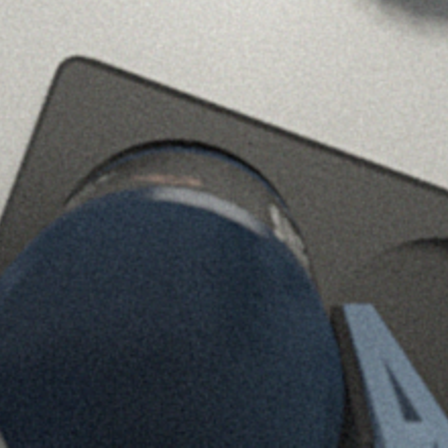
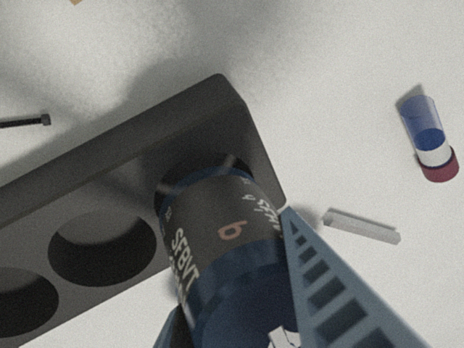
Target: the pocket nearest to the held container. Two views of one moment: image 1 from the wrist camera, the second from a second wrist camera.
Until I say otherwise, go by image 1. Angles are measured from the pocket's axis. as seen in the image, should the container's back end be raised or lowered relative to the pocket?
it should be raised.

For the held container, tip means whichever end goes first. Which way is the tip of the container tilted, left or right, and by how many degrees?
Right, 3.9 degrees

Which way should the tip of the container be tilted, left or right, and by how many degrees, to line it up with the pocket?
Left, 3.9 degrees
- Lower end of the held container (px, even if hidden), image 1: (177, 278)
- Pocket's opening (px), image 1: (175, 267)
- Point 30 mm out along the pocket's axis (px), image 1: (177, 302)
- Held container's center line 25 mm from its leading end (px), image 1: (169, 316)
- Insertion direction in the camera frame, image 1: [0.01, 0.09, 1.00]
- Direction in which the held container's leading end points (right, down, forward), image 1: [0.08, 0.05, 1.00]
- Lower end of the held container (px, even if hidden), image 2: (211, 210)
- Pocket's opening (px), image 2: (206, 196)
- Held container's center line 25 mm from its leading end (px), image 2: (230, 249)
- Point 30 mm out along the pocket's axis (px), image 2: (226, 244)
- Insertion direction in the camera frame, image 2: [-0.30, -0.55, 0.78]
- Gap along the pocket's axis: 10 mm
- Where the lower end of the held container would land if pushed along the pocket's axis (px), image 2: (205, 197)
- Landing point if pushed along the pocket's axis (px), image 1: (177, 268)

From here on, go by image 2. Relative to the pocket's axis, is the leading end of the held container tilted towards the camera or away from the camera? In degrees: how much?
3.8 degrees away

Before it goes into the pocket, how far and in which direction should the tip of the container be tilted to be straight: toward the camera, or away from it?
3.8° toward the camera
